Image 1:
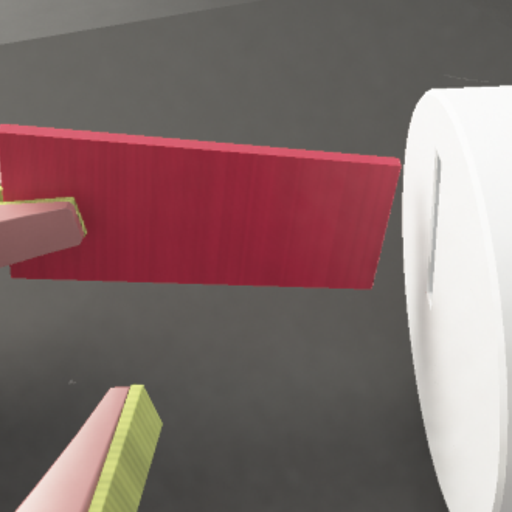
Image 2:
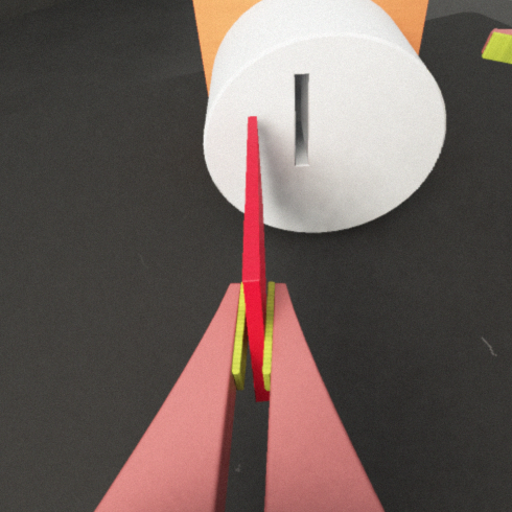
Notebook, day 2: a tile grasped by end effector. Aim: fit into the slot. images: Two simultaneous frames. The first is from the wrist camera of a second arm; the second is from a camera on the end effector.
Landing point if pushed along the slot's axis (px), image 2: [255, 151]
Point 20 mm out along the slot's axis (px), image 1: [353, 240]

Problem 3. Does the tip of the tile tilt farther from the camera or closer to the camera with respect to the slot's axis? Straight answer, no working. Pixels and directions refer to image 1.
Farther

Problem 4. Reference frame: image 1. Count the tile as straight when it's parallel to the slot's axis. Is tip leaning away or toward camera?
away

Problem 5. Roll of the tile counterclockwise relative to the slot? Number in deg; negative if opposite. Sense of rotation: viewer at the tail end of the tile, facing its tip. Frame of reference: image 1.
0
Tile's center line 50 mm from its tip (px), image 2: [256, 235]
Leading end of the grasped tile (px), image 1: [384, 227]
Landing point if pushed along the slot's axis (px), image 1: [416, 224]
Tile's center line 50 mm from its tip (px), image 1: [195, 216]
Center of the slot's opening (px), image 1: [433, 233]
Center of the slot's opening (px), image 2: [302, 123]
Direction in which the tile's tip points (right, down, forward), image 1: [0.95, 0.07, 0.31]
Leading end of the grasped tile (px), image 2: [255, 163]

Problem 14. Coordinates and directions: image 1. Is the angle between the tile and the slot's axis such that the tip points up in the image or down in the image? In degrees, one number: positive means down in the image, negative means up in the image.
+8

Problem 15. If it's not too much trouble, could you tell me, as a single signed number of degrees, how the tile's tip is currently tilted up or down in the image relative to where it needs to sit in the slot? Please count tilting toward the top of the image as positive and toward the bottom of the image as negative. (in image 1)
-8°

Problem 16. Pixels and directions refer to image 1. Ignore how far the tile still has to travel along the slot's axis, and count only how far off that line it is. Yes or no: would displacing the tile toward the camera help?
Yes

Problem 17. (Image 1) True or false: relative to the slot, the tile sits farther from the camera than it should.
True
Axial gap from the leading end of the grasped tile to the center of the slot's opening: 0.88 cm

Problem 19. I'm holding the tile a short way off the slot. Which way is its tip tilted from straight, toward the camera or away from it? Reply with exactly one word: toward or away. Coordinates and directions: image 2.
away

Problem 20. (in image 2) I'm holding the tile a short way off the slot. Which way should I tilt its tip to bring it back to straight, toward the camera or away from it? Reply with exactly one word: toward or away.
toward

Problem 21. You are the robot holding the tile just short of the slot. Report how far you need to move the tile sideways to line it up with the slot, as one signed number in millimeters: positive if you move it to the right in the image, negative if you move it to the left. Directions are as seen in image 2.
+21.1 mm

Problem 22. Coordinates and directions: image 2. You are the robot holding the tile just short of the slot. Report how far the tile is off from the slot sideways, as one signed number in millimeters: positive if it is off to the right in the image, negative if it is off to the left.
-21.1 mm
